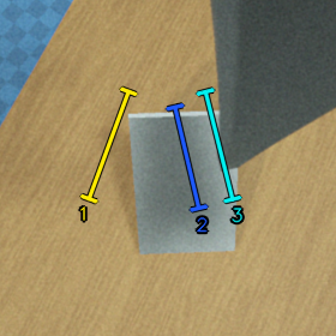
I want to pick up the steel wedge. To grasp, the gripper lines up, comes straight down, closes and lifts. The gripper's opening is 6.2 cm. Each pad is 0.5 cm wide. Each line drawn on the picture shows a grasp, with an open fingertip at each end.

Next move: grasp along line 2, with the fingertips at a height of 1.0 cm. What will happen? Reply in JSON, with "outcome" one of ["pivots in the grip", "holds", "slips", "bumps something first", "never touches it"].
{"outcome": "bumps something first"}
